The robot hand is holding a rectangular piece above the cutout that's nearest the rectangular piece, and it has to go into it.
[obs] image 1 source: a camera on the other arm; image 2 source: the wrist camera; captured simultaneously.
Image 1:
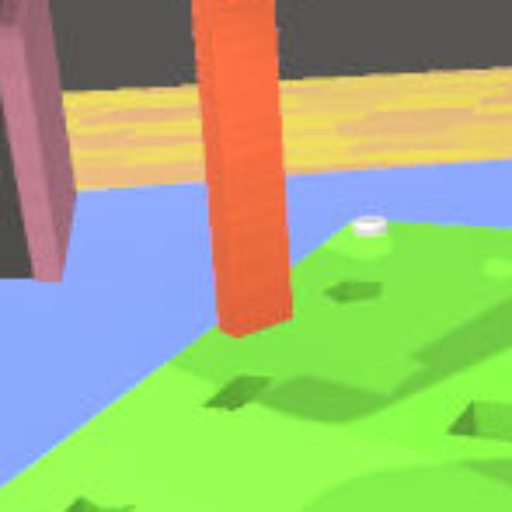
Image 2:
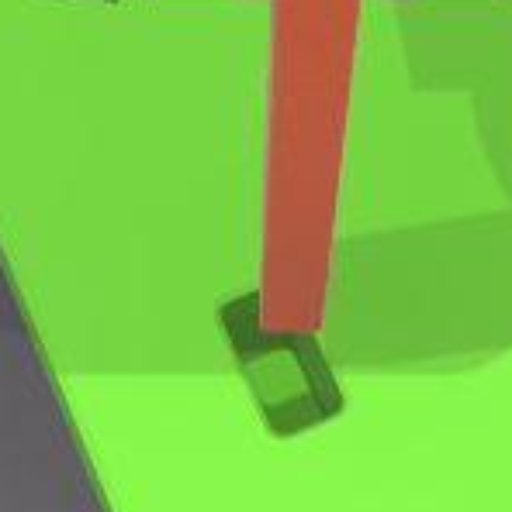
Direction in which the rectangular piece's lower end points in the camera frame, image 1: [0.05, 0.93, 0.37]
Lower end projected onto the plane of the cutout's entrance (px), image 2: [292, 309]
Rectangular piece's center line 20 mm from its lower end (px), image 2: [301, 133]
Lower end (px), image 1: [256, 325]
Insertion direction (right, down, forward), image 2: [0.00, 0.46, 0.89]
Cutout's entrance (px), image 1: [238, 389]
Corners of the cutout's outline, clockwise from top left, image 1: [199, 404], [239, 371], [276, 375], [237, 409]
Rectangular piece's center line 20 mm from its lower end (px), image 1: [244, 167]
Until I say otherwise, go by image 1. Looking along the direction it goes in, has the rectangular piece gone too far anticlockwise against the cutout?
No
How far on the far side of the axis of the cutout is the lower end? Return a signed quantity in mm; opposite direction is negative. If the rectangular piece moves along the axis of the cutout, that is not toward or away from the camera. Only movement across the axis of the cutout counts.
1.2
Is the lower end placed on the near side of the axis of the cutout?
No
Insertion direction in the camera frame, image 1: [0.10, 0.93, 0.35]
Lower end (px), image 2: [291, 268]
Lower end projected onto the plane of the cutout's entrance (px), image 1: [262, 382]
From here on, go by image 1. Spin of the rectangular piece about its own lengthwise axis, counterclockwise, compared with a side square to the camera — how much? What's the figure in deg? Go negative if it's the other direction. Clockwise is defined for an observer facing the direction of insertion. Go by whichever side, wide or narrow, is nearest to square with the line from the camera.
36
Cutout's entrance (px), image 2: [281, 355]
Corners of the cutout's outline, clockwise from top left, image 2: [215, 305], [286, 274], [349, 406], [276, 438]
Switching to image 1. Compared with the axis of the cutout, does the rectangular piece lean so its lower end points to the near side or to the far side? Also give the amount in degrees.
1° to the far side
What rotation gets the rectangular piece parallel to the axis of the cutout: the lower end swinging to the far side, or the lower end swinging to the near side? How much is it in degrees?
1° to the near side
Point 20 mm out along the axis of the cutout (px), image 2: [275, 243]
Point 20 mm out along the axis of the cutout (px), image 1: [219, 235]
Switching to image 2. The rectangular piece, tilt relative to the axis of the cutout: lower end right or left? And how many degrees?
3° left
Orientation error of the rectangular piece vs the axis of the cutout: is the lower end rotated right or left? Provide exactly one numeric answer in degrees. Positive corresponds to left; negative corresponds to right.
3
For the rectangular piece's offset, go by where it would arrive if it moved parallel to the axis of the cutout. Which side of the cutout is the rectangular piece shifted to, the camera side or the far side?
The far side, 3.2 mm.
